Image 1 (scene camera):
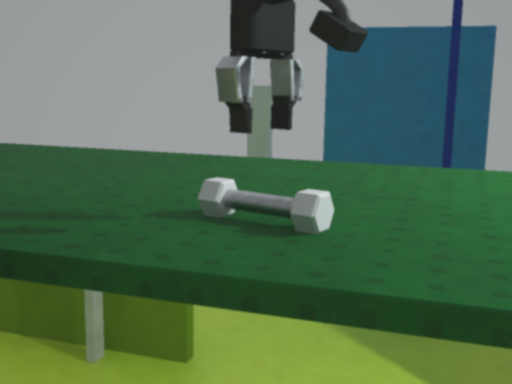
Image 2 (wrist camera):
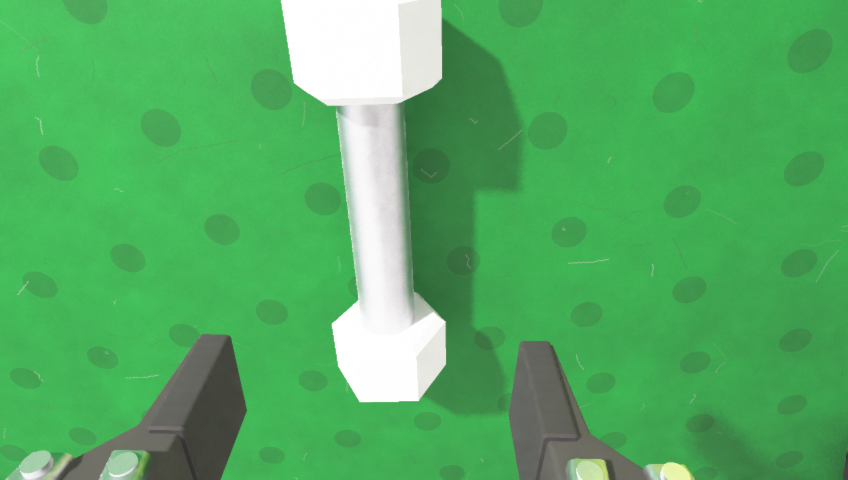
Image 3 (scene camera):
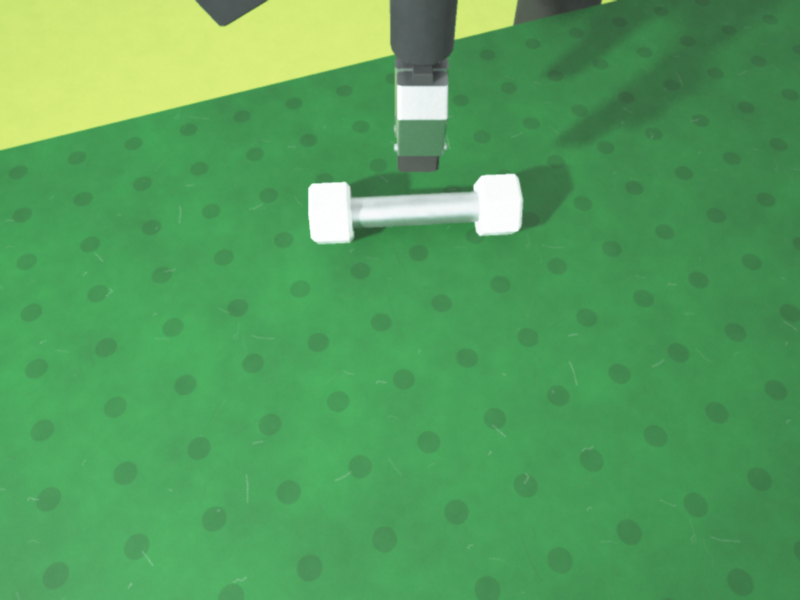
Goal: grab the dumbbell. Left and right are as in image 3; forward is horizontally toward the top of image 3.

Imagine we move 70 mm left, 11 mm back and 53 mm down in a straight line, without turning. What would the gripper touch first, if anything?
Nothing
